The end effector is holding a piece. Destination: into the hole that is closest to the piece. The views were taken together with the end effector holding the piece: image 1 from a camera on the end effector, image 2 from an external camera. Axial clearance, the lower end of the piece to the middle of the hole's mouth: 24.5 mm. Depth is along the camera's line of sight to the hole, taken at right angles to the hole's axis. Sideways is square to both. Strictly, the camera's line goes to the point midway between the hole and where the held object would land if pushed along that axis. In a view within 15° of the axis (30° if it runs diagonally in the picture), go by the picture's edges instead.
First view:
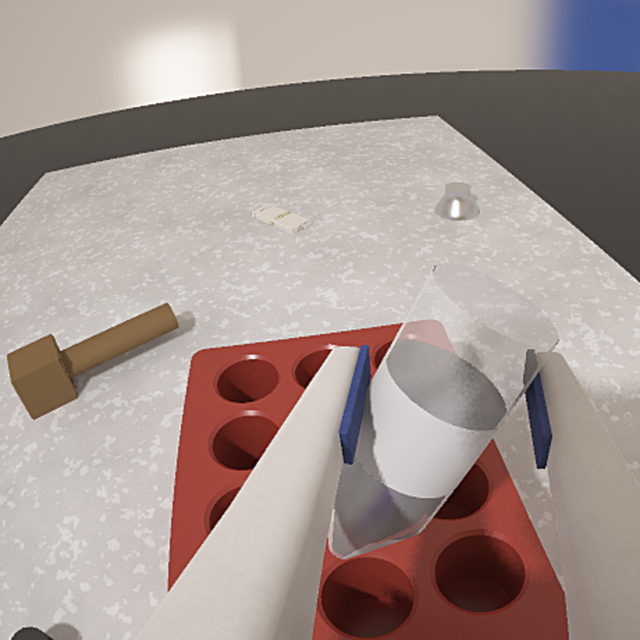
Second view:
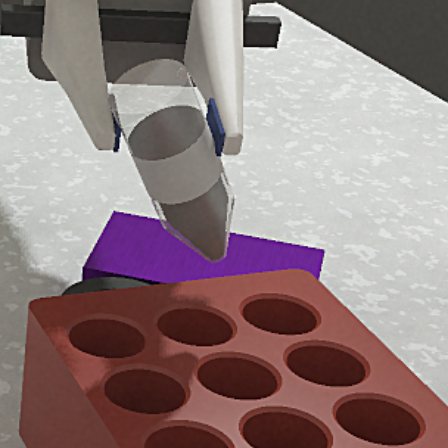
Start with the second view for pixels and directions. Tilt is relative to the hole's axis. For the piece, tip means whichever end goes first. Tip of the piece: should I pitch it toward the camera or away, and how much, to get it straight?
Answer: Toward, 18°
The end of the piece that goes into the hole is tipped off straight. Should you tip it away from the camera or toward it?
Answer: toward
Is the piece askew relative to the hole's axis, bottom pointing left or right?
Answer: Right
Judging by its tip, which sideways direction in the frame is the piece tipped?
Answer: Right
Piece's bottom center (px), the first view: (341, 548)
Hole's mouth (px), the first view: (366, 594)
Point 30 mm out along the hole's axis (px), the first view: (352, 539)
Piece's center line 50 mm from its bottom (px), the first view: (449, 380)
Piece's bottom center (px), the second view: (216, 256)
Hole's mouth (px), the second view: (195, 324)
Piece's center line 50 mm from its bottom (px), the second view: (165, 131)
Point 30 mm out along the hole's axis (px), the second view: (208, 238)
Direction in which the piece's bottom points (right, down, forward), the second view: [0.39, 0.64, 0.66]
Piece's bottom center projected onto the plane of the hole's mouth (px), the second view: (205, 325)
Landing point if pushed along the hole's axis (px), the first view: (354, 591)
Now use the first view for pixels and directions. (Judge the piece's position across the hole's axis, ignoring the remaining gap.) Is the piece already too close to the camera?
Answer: No
